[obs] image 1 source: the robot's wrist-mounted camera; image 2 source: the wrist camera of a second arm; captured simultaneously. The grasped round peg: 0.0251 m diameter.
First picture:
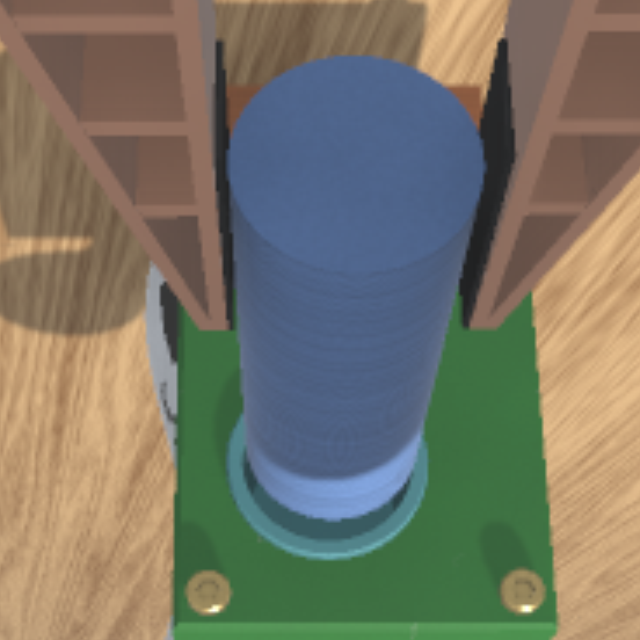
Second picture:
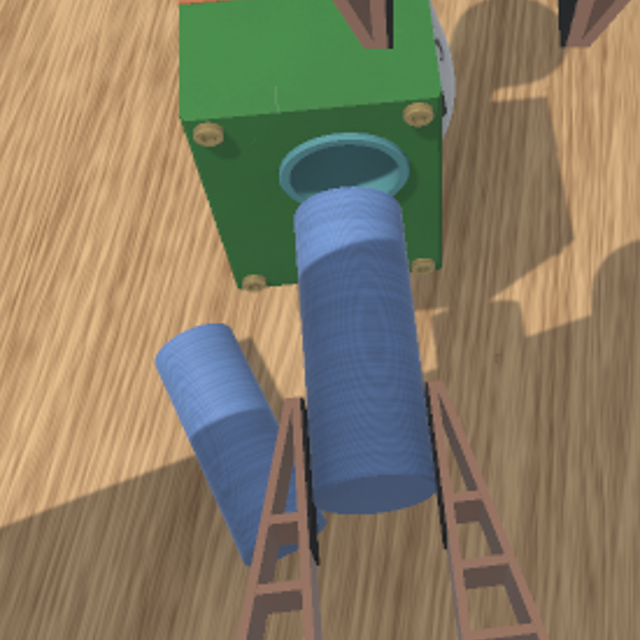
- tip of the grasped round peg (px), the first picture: [331, 438]
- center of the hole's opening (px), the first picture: [327, 460]
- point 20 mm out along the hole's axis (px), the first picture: [333, 404]
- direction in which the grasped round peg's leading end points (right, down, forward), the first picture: [0.00, 0.33, 0.94]
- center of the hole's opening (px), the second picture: [344, 176]
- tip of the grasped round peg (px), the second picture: [348, 216]
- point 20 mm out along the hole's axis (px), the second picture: [351, 248]
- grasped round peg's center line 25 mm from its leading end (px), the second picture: [357, 312]
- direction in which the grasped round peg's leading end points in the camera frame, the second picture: [-0.12, -0.85, 0.51]
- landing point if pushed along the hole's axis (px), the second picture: [344, 172]
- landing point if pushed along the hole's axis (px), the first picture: [328, 471]
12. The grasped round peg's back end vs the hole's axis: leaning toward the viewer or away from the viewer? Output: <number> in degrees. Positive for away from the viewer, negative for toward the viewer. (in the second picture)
0.0
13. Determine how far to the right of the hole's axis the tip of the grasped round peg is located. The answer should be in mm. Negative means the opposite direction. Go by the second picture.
-0.1
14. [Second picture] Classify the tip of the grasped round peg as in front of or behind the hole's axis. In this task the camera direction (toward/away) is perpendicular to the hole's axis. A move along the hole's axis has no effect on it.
in front
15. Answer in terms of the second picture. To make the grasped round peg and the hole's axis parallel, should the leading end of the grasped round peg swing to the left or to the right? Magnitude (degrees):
0.6° right
